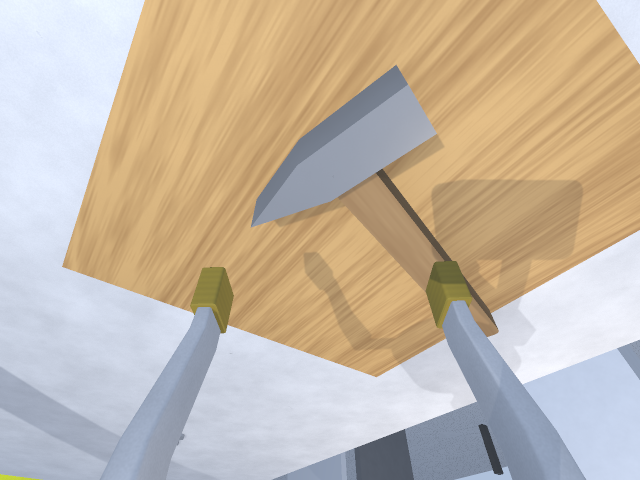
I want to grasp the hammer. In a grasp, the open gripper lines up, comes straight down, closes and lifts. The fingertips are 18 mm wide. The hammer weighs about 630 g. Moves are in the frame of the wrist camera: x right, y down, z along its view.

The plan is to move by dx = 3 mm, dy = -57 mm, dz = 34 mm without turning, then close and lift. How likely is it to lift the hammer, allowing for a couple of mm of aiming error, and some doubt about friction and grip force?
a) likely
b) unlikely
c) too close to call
c

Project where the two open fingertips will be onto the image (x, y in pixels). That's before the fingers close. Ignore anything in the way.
(252, 170) and (414, 166)

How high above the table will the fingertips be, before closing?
18 mm

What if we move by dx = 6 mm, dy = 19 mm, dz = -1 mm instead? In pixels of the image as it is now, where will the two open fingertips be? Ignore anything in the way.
(243, 325) and (443, 321)

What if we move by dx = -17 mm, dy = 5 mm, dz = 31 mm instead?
(213, 284) and (379, 279)

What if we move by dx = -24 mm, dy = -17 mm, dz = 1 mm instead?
(176, 243) and (374, 238)

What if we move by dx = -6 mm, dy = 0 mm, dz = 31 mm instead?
(234, 274) and (399, 270)

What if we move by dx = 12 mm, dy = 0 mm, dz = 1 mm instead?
(258, 281) and (455, 276)

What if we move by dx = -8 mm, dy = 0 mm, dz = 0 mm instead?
(213, 282) and (412, 277)

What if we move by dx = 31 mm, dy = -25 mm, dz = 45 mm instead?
(304, 228) and (457, 224)

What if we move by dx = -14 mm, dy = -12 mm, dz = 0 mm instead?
(198, 254) and (397, 249)
